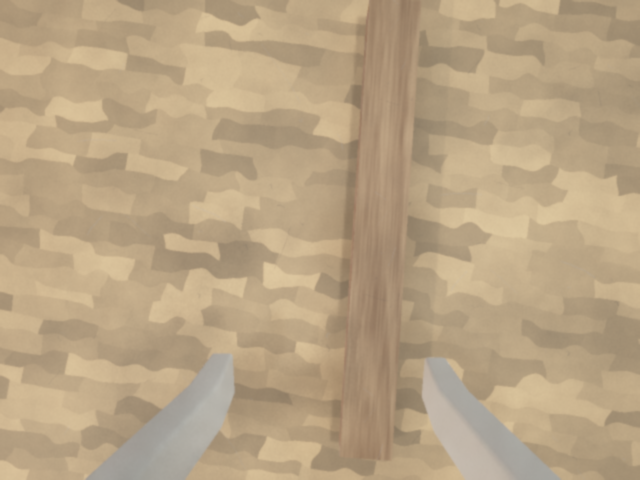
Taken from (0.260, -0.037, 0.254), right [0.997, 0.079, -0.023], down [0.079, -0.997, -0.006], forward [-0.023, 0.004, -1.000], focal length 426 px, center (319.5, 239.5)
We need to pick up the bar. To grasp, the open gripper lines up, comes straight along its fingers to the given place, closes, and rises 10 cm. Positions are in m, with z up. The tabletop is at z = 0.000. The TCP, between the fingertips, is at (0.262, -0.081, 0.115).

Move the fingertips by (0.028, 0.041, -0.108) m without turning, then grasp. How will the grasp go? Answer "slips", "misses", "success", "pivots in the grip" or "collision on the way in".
success

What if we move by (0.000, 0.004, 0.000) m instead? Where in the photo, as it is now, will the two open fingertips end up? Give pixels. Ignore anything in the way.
(234, 362) and (424, 365)

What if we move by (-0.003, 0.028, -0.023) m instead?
(244, 281) and (407, 284)

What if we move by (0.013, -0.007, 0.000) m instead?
(272, 400) and (462, 404)

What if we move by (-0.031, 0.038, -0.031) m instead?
(182, 250) and (336, 252)

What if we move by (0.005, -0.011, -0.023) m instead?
(256, 384) and (419, 388)

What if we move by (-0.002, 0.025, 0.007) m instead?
(227, 300) and (426, 304)

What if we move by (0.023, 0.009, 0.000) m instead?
(306, 351) and (497, 355)
